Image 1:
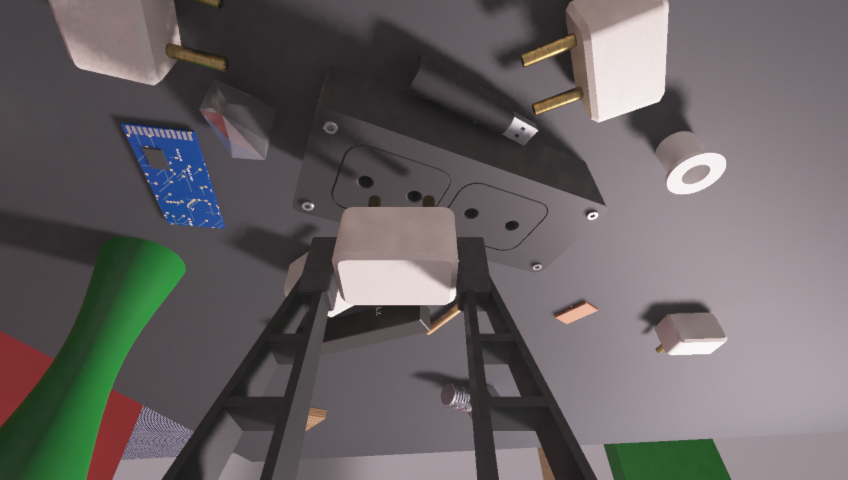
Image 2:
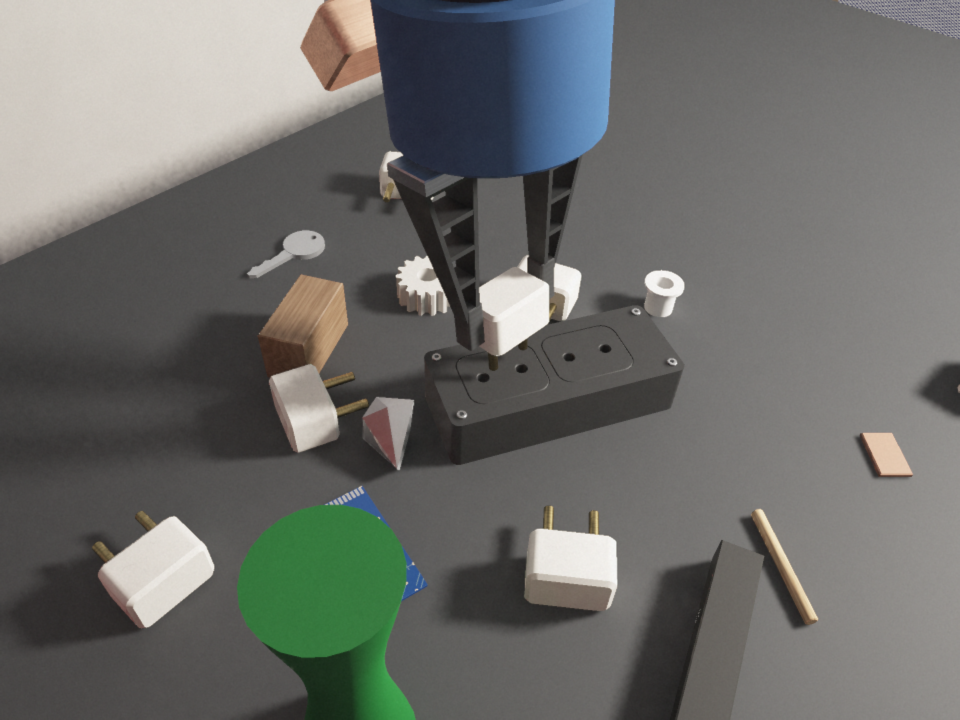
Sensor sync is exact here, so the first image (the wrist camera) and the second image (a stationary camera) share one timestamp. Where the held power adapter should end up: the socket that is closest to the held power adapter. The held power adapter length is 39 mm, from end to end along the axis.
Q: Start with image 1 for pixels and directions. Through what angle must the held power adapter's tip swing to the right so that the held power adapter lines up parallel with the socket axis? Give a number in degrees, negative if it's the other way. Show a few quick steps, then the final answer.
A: Tip at (401, 199)
30 mm back along its center line: (397, 260)
If it were straight, that would be at (401, 267)
The difference has a component of 3.6 px to the left
At about 3.31 px/mm, that's 3.6 / 3.31 = 1.1 mm
Its tail end leans asin(1.1 / 30) = 2° that way, so its tip points to the right
Answer: -2

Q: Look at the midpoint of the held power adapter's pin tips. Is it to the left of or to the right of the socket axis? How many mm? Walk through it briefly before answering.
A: Tip at (401, 199), socket at (390, 189)
Gap along the axis ≈ 6.2 mm
Pushed straight in, it lands at (402, 187)
Its miss has a component of 11.8 px to the right
Scale that way ≈ 2.74 px/mm
Offset = 11.8 / 2.74 = 4.3 mm
Answer: 4.3 mm right

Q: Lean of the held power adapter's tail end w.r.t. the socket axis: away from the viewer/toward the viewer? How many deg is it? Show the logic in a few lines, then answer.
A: Tip at (401, 199)
30 mm back along its center line: (397, 260)
If it were straight, that would be at (401, 267)
The difference has a component of 6.1 px toward the viewer
At about 1.99 px/mm, that's 6.1 / 1.99 = 3.1 mm
Its tail end leans asin(3.1 / 30) = 6° that way, so its tip points away from the viewer
Answer: 6° toward

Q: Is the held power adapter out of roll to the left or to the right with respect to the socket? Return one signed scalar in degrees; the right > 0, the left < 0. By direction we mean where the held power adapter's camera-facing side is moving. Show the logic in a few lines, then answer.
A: Across its tip, its midline runs from (369, 199) to (434, 199)
Matched to the socket, that would run from (370, 188) to (431, 209)
So it's rolled about 24° to the left
Answer: -24

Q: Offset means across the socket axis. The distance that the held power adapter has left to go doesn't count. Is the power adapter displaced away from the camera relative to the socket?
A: No

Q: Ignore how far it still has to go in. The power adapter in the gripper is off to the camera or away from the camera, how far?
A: To the camera, 1.2 mm.
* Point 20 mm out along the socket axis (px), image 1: (388, 230)
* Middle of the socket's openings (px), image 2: (502, 372)
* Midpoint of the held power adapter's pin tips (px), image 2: (508, 358)
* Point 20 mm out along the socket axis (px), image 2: (504, 342)
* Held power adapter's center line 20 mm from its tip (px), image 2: (506, 324)
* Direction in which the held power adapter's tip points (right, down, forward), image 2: [0.06, 0.74, 0.68]
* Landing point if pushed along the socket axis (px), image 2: (507, 367)

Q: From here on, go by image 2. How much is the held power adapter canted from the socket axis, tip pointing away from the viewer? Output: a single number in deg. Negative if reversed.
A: -3
